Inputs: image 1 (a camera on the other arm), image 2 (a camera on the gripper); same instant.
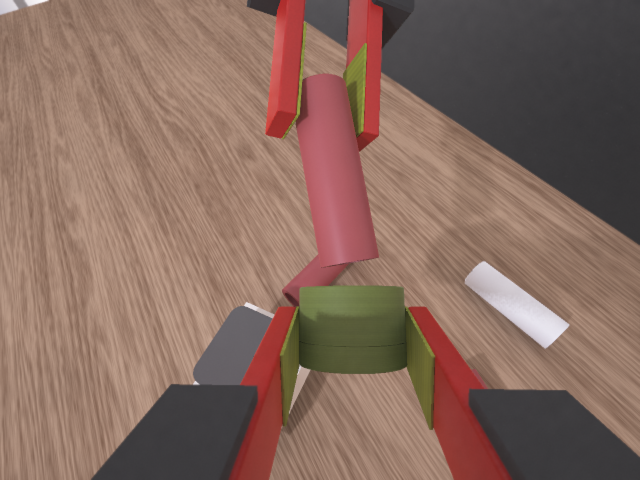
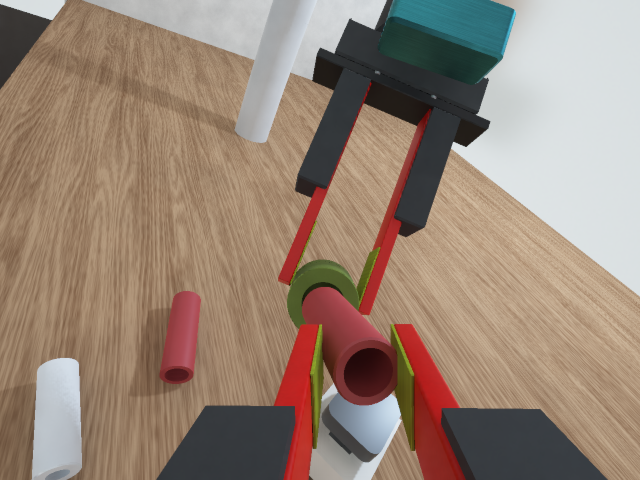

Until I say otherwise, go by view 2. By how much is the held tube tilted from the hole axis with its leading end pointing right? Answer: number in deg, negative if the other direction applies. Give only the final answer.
-10
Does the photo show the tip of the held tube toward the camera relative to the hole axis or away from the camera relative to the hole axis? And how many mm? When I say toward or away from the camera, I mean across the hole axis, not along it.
0 mm
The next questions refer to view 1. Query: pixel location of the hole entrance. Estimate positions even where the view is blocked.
(350, 287)
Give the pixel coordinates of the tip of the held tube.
(349, 262)
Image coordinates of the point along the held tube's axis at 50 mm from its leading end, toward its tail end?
(323, 120)
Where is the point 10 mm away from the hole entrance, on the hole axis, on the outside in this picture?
(350, 257)
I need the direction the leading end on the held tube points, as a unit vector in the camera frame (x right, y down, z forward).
[0.17, 0.98, -0.10]
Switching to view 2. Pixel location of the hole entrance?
(323, 303)
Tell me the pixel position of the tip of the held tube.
(323, 308)
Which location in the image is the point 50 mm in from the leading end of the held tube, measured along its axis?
(356, 355)
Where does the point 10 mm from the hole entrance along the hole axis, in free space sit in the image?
(323, 309)
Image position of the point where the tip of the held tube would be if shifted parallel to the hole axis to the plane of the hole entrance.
(323, 303)
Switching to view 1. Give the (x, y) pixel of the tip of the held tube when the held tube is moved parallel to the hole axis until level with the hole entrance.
(350, 287)
